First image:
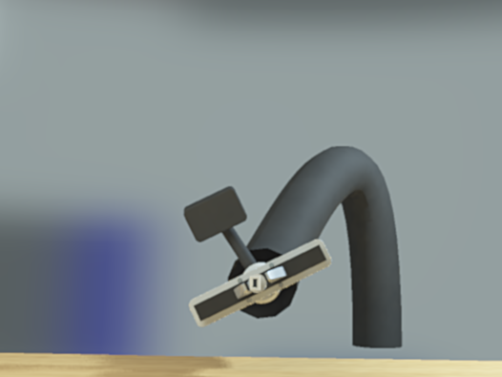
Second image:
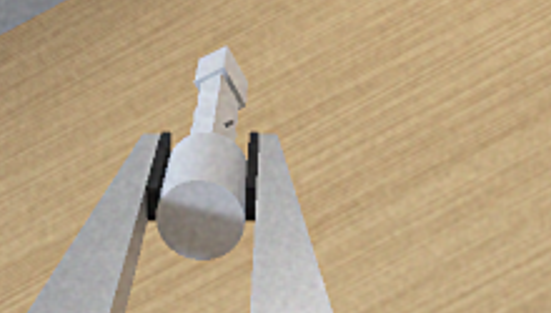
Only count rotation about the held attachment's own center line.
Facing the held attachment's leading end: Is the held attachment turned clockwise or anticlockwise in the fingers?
clockwise

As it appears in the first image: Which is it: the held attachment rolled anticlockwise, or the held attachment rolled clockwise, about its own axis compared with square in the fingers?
clockwise

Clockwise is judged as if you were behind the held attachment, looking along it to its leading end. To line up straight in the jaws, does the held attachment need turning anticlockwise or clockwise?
clockwise

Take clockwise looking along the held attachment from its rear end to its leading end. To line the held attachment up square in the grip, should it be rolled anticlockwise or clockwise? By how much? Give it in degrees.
27 degrees clockwise
